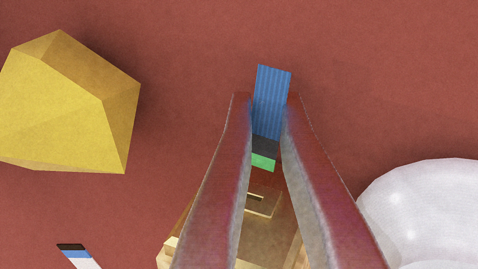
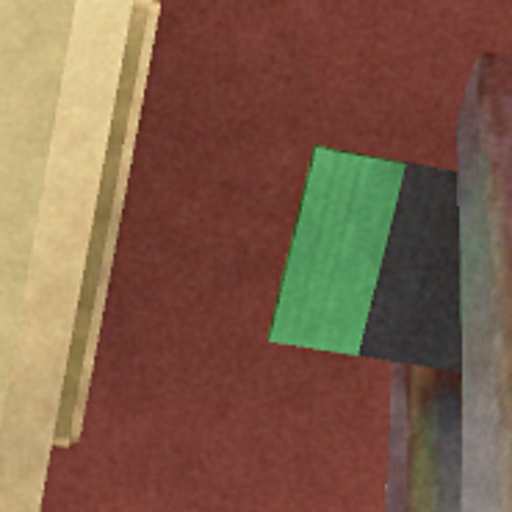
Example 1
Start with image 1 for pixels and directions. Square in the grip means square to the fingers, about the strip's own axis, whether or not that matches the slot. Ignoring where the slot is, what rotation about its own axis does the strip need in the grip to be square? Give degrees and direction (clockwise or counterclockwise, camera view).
24° counterclockwise

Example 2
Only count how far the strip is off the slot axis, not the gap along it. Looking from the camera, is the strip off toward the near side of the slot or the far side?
Far side

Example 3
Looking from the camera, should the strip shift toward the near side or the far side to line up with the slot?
Near side

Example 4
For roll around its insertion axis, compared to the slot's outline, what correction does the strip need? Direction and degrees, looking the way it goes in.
Counterclockwise 2°

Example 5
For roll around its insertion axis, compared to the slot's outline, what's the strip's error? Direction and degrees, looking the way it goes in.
Clockwise 2°

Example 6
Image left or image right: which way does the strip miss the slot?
Image right

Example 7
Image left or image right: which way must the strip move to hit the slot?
Image left

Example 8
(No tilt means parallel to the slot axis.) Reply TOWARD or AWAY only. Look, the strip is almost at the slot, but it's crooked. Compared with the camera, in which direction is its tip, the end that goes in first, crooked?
TOWARD

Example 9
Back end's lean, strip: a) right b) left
a
